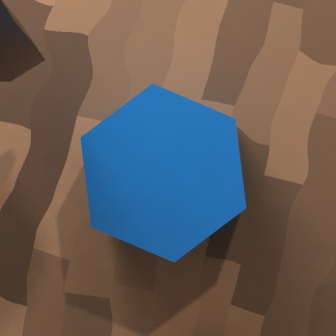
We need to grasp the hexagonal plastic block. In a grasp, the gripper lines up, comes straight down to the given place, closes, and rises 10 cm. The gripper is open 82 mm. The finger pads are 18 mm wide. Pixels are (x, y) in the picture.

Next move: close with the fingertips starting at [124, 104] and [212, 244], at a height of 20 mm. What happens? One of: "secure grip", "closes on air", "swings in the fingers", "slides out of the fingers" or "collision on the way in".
secure grip
